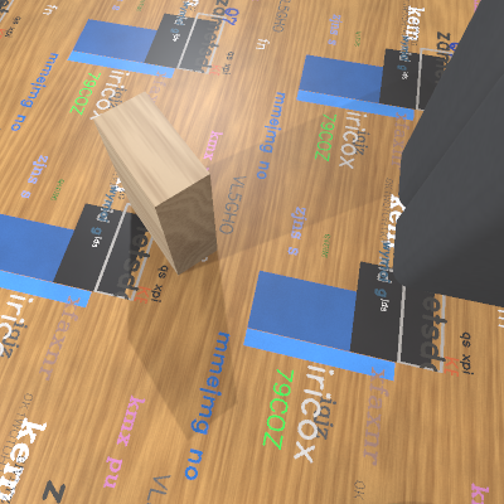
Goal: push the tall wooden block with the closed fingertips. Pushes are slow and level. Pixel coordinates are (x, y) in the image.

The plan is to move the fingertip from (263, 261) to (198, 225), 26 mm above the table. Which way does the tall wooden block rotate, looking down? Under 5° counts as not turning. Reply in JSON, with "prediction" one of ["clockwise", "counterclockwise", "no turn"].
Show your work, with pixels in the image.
In the image, it goes mostly left.
The center of mass is at (163, 192). Projected to the push's height, it's at (167, 207).
The push's line passes through the center of mass.
Pushing left, through the center of mass, slides it with almost no turn.
Answer: {"prediction": "no turn"}
